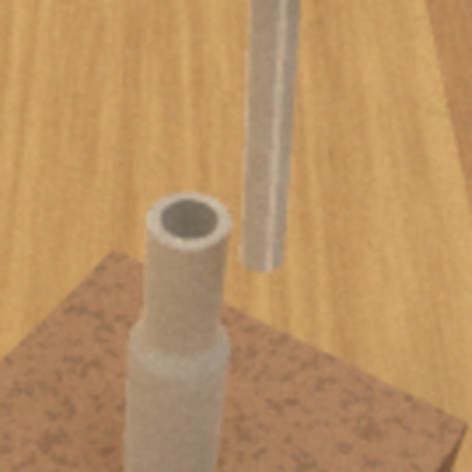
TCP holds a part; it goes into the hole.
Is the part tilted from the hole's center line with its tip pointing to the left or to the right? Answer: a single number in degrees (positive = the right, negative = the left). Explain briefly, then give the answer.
Tip at (261, 259)
50 mm back along its center line: (274, 13)
If it were straight, that would be at (294, 35)
The difference has a component of 21.6 px to the left
At about 6.0 px/mm, that's 21.6 / 6.0 = 3.6 mm
Its back end leans asin(3.6 / 50) = 4° that way, so its tip points to the right
Answer: 4
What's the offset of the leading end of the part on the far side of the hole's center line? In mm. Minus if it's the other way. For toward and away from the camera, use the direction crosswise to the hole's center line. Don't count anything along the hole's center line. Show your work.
Tip at (261, 259), hole at (189, 219)
Gap along the axis ≈ 1.4 mm
Pushed straight in, it lands at (261, 264)
Its miss has a component of 38.1 px nearer to the camera
Scale that way ≈ 3.42 px/mm
Offset = 38.1 / 3.42 = 11.1 mm
Answer: -11.1
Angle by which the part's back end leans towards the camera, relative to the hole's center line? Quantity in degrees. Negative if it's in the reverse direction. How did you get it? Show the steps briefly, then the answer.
Tip at (261, 259)
50 mm back along its center line: (274, 13)
If it were straight, that would be at (294, 35)
The difference has a component of 24.2 px further from the camera
At about 3.49 px/mm, that's 24.2 / 3.49 = 6.9 mm
Its back end leans asin(6.9 / 50) = 8° that way, so its tip points nearer to the camera
Answer: -8
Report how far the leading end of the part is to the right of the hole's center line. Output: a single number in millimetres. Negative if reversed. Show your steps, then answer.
Tip at (261, 259), hole at (189, 219)
Gap along the axis ≈ 1.4 mm
Pushed straight in, it lands at (261, 264)
Its miss has a component of 76.5 px to the right
Scale that way ≈ 4.99 px/mm
Offset = 76.5 / 4.99 = 15.3 mm
Answer: 15.3
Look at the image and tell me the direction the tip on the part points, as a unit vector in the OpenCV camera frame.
[0.04, 0.70, 0.71]
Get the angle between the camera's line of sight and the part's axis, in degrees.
55
